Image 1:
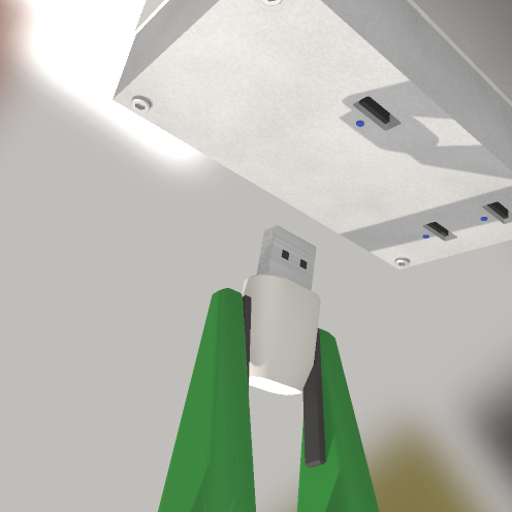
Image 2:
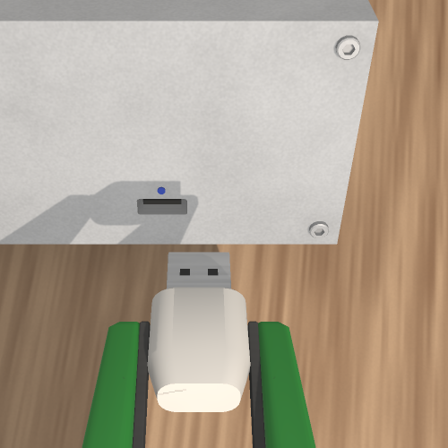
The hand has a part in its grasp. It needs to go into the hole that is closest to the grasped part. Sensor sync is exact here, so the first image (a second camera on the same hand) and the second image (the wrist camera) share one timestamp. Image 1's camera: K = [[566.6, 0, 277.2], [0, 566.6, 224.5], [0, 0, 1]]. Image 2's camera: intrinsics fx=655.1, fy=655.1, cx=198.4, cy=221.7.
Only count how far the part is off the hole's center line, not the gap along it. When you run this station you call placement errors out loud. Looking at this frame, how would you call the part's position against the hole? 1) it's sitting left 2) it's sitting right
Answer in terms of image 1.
1
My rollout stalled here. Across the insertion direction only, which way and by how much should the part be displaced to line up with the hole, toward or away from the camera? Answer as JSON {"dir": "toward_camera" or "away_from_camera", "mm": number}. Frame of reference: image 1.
{"dir": "toward_camera", "mm": 4}
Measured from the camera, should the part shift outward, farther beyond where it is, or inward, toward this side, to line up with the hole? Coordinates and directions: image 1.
Inward
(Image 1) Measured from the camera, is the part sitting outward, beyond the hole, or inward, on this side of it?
Outward
